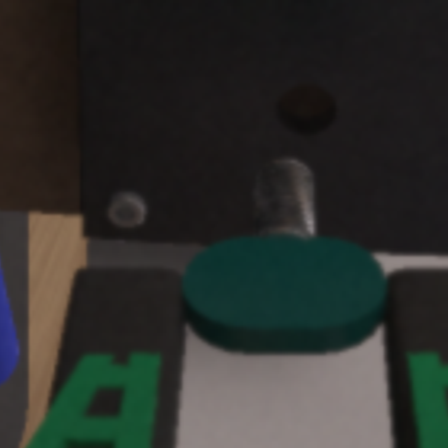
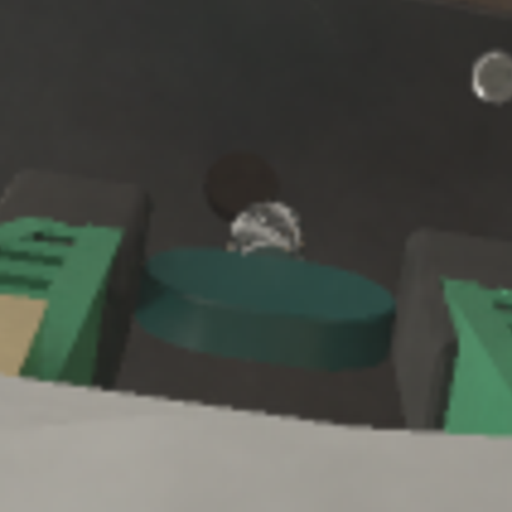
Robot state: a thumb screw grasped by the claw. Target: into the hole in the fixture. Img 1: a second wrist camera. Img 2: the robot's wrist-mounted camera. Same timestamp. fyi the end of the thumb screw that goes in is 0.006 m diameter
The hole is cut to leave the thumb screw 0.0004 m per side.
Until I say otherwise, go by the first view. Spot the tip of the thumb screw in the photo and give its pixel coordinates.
(284, 180)
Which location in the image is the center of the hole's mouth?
(306, 110)
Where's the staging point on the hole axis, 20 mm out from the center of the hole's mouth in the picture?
(309, 219)
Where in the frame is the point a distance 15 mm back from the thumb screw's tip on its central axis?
(284, 274)
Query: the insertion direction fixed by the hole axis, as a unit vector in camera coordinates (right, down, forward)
[0.00, -0.42, 0.91]
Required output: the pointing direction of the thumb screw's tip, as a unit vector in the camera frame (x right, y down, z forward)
[0.00, -0.42, 0.91]
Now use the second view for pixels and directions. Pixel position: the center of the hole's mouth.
(241, 188)
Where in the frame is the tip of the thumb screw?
(267, 235)
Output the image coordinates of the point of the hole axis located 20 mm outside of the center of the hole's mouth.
(236, 252)
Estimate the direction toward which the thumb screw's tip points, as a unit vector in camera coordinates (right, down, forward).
[0.00, -0.13, 0.99]
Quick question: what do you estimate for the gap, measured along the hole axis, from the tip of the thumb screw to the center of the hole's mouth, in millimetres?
13.6
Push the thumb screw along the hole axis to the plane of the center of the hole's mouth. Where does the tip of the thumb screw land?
(268, 193)
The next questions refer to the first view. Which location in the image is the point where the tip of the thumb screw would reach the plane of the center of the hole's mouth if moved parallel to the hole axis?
(284, 109)
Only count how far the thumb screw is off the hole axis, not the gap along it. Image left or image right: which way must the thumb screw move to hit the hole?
Image right
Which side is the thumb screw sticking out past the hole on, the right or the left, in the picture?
left
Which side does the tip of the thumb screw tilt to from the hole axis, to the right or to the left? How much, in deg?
0°
